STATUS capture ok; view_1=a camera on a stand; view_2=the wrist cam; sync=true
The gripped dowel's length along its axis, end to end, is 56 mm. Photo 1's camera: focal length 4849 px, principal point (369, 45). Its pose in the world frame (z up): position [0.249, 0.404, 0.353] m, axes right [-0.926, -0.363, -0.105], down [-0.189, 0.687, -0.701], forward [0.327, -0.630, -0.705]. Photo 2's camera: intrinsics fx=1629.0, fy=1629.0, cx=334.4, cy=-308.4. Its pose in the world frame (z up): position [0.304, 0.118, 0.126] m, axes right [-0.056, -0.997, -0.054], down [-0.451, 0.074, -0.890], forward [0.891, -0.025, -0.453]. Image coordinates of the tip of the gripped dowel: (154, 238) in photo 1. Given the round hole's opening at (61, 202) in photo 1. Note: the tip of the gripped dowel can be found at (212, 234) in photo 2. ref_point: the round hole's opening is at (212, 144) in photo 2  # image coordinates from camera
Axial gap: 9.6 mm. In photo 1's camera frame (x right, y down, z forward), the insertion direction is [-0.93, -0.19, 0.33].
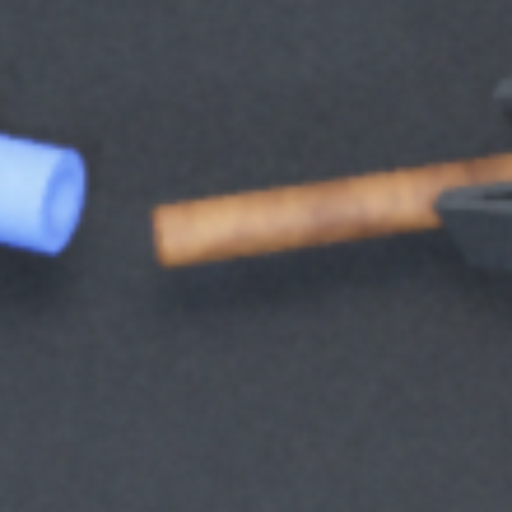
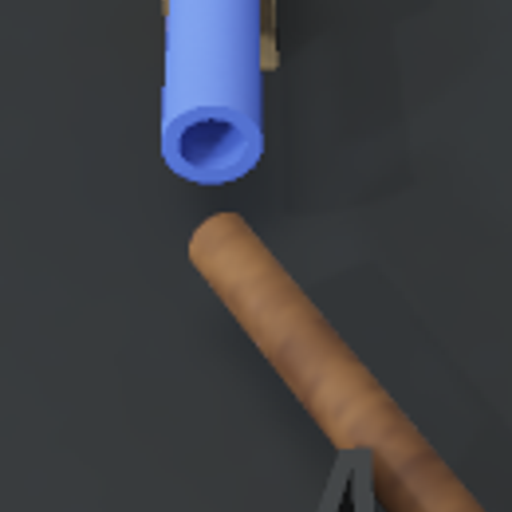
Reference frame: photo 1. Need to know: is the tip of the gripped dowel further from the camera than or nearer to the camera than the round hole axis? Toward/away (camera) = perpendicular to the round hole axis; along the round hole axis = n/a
further

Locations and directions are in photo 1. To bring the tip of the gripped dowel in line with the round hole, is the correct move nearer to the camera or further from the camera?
nearer

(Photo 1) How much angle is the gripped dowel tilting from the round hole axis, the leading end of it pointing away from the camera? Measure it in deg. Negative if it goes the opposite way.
-25

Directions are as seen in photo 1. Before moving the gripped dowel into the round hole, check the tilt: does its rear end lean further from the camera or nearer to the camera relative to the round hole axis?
further

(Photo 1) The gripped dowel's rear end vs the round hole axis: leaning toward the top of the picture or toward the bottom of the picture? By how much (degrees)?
up, 21°

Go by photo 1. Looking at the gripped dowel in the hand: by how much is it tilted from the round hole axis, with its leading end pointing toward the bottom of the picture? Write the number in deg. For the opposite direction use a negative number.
21
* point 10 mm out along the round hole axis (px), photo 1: (155, 223)
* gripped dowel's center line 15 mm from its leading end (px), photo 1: (307, 215)
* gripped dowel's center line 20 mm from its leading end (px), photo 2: (335, 387)
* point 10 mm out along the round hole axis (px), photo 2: (210, 219)
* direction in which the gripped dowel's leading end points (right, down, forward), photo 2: [-0.57, -0.41, 0.71]
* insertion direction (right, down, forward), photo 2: [-0.06, -0.45, 0.89]
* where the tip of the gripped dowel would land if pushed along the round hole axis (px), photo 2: (214, 162)
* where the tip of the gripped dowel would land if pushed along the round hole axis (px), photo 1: (65, 218)
